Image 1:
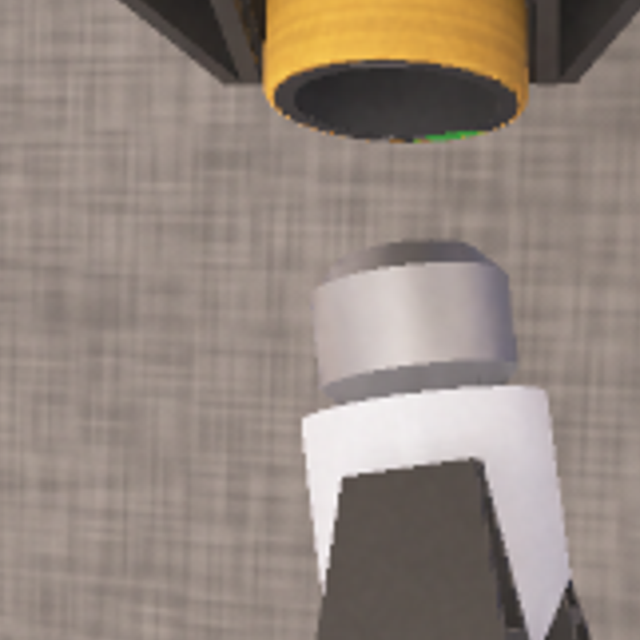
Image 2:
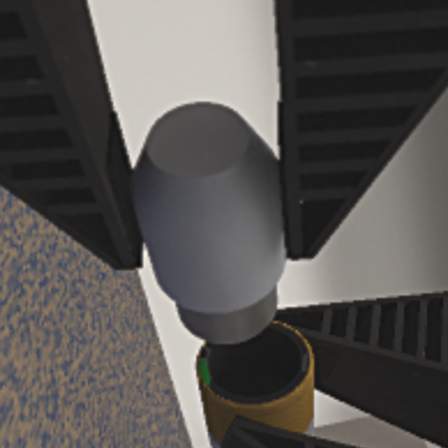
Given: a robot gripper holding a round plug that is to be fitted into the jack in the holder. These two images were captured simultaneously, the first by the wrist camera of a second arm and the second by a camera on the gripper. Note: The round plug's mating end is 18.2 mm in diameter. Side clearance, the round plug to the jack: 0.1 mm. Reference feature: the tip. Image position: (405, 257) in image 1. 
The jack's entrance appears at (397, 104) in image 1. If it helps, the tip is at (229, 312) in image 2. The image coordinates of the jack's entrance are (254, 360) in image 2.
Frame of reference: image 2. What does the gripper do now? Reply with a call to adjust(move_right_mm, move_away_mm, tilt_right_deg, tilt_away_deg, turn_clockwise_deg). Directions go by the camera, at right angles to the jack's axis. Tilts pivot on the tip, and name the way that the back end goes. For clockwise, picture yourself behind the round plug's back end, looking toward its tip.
adjust(3.7, -0.5, 2, 7, 0)
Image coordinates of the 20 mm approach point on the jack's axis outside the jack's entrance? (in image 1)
(396, 326)
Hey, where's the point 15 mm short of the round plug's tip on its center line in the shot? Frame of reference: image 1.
(426, 419)
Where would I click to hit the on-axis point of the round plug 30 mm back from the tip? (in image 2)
(205, 183)
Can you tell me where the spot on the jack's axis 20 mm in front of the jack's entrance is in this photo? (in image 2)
(246, 282)
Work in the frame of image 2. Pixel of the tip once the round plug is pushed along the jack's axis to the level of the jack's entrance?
(235, 360)
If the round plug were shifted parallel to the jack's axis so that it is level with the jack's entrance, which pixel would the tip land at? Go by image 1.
(406, 117)
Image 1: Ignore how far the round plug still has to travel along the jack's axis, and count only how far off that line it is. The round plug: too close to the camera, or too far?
Too far
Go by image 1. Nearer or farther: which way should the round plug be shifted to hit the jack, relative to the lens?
Nearer
